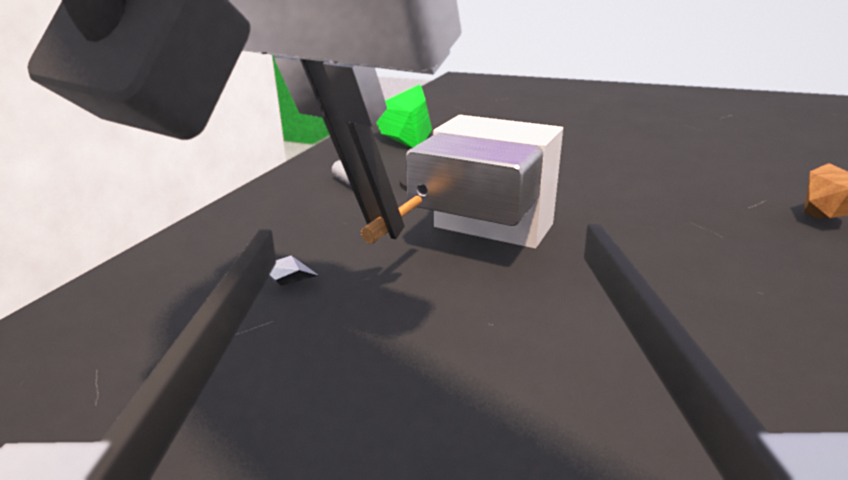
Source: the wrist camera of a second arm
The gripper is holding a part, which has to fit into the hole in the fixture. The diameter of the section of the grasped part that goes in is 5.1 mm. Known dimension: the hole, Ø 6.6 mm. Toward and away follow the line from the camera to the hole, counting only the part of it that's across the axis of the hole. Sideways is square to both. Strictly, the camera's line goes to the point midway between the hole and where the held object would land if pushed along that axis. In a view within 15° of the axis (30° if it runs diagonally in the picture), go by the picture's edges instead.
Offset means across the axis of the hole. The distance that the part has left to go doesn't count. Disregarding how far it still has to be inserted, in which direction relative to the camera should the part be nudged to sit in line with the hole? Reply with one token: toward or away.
toward
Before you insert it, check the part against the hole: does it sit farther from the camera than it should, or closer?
Farther
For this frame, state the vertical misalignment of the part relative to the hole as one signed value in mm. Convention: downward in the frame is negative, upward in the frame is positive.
-3 mm
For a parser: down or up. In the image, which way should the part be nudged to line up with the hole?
up
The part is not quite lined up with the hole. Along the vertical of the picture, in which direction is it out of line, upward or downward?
Downward
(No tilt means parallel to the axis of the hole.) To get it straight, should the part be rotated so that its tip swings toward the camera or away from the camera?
Away from the camera
